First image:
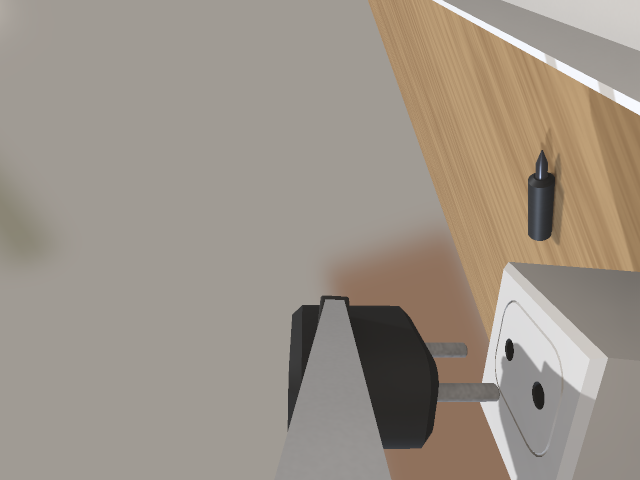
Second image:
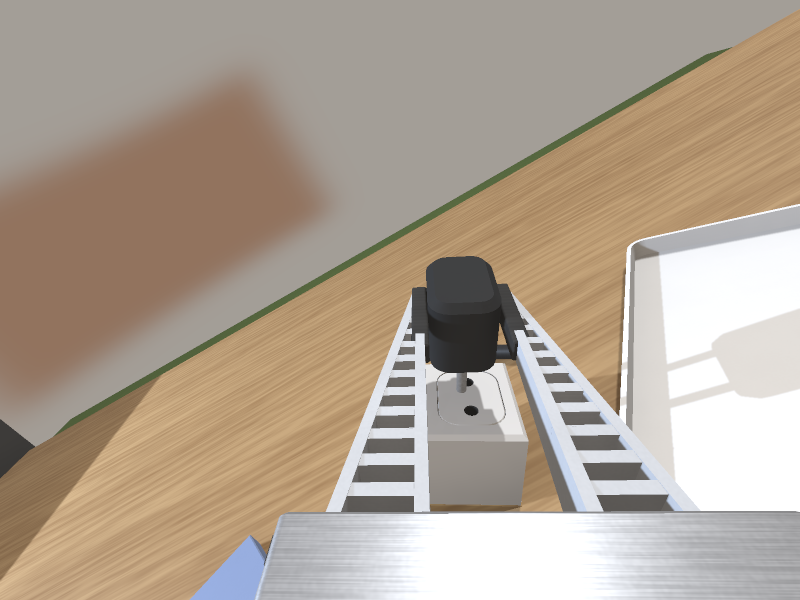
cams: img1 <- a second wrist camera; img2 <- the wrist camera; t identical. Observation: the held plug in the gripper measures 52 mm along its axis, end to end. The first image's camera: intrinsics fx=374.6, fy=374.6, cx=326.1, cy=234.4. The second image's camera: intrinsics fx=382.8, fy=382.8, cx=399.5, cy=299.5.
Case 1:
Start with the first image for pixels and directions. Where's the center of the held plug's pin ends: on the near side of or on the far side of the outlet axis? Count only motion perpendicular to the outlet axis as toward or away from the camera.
Far side

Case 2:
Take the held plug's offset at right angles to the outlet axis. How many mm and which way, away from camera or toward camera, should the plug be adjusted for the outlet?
6 mm toward the camera.

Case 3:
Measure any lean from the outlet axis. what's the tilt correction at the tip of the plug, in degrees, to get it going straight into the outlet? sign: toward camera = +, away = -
+8°

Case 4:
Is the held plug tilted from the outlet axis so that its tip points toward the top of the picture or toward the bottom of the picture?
Up

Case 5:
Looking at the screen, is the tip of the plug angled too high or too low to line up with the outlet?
Too high

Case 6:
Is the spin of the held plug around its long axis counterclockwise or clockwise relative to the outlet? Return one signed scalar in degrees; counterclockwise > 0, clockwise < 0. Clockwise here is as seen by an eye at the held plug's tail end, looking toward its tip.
1

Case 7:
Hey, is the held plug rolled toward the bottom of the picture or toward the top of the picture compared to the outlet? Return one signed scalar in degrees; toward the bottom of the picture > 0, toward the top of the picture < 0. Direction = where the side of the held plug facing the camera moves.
-1
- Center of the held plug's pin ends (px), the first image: [479, 369]
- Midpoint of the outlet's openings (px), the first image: [522, 370]
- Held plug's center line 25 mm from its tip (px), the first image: [390, 369]
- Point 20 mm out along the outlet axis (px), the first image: [443, 362]
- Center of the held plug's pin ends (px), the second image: [459, 373]
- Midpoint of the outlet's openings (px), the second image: [469, 395]
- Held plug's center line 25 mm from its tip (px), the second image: [460, 332]
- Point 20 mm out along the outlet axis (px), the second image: [469, 359]
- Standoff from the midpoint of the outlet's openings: 9 mm
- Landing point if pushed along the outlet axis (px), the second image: [459, 388]
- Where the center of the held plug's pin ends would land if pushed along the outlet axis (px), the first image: [512, 372]

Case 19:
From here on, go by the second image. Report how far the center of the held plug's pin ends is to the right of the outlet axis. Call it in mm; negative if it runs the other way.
-5

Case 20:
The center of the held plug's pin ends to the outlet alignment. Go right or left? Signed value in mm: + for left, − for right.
-5
